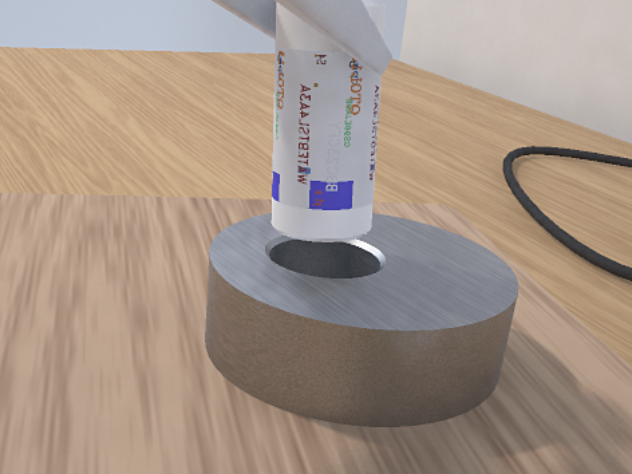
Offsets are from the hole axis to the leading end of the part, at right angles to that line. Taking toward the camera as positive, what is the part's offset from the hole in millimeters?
3.4 mm
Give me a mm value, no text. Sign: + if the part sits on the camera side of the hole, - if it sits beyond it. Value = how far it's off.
3.4
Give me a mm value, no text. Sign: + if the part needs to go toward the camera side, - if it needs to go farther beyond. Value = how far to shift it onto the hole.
-3.4
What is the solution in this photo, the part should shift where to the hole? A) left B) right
B
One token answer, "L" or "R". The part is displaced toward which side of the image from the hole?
L
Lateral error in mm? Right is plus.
-2.9 mm
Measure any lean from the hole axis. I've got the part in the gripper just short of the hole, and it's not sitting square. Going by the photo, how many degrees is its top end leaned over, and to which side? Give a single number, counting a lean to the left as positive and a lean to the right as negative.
4°
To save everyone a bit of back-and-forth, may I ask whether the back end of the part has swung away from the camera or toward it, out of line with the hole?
Away
